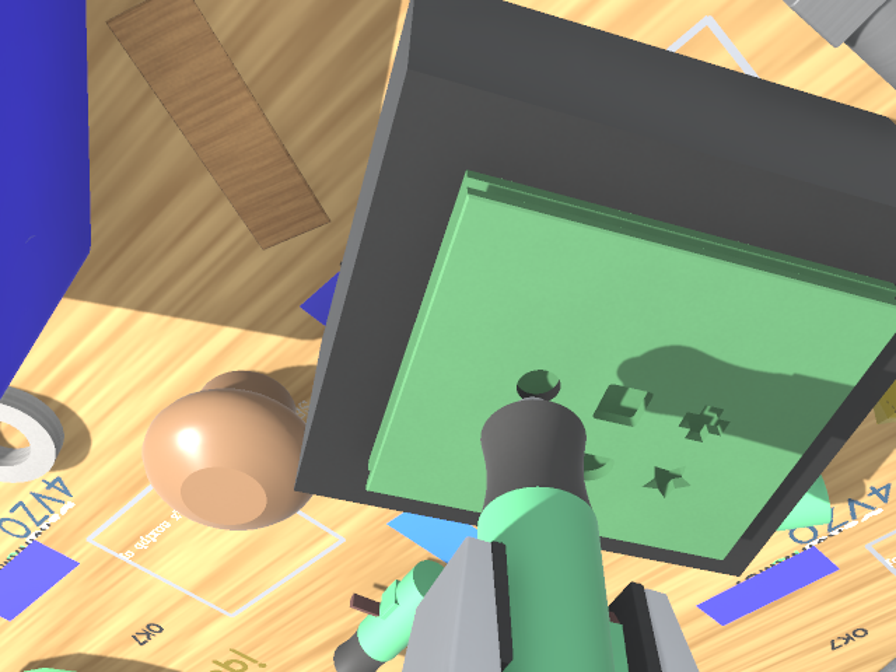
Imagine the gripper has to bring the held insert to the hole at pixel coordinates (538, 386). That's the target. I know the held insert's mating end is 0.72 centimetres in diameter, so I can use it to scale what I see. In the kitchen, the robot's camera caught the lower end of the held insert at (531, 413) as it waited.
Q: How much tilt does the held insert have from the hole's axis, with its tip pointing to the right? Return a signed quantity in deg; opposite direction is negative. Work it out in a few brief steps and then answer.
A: Tip at (531, 413)
30 mm back along its center line: (539, 565)
If it were straight, that would be at (549, 567)
The difference has a component of 9.8 px to the left
At about 7.62 px/mm, that's 9.8 / 7.62 = 1.3 mm
Its rear end leans asin(1.3 / 30) = 2° that way, so its tip points to the right
=> 2

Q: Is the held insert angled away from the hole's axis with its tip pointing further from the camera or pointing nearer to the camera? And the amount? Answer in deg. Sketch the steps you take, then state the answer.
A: If it were straight, the held insert would be seen about 43° from end-on
It's seen about 42° from end-on
Its rear end leans 43 - 42 = 1° nearer to the camera, so its tip points further from the camera
=> Further, 1°

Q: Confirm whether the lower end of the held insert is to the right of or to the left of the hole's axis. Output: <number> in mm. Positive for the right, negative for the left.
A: -1.7

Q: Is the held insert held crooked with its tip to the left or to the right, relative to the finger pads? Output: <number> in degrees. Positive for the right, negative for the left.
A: 3

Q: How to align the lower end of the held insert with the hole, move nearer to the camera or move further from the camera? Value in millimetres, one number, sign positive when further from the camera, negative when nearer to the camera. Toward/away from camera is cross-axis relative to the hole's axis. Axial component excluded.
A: 11.4

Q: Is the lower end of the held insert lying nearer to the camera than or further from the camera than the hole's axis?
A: Nearer

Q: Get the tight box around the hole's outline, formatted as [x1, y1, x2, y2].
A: [516, 369, 560, 403]

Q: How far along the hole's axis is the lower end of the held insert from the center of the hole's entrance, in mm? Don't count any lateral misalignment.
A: 19.2 mm

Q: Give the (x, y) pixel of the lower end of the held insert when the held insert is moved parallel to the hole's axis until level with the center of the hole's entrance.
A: (523, 339)
